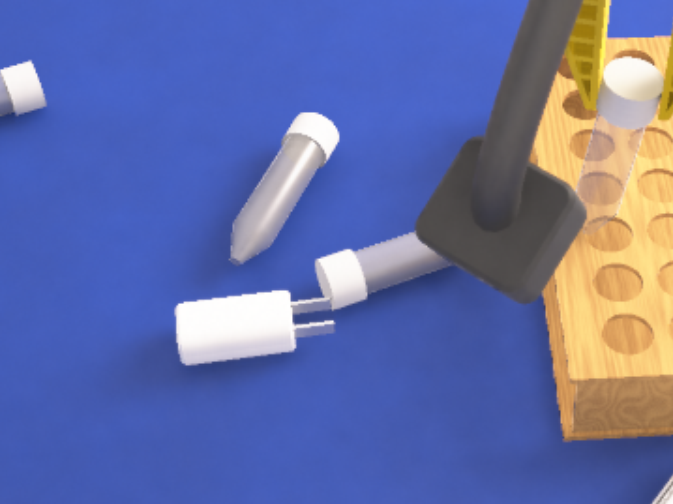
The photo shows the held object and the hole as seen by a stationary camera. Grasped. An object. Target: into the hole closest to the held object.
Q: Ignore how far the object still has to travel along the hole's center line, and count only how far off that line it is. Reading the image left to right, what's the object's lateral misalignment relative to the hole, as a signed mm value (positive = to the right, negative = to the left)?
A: -8.5 mm
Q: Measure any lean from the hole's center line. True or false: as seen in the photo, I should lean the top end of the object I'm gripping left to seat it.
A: True
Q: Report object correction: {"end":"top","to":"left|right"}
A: {"end":"top","to":"left"}
